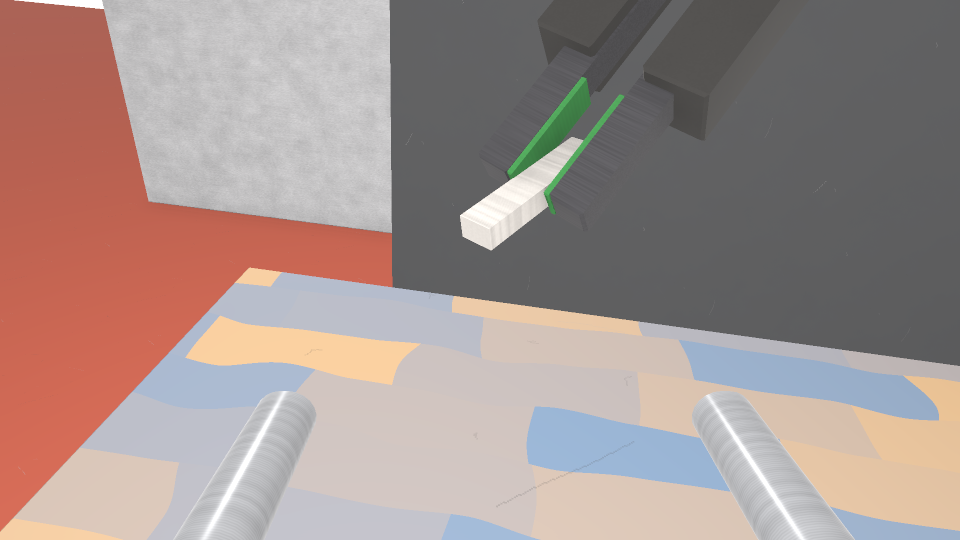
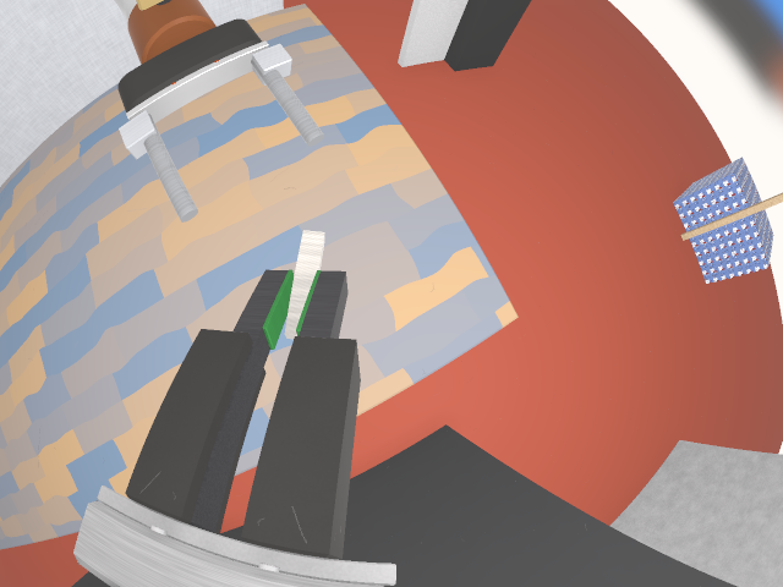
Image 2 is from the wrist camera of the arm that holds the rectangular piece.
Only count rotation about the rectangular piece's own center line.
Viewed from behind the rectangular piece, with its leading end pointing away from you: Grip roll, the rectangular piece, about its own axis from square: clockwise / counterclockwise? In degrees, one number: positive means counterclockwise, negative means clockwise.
-10

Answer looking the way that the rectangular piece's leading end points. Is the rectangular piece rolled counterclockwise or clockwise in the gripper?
clockwise

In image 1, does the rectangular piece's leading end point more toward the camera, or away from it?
toward
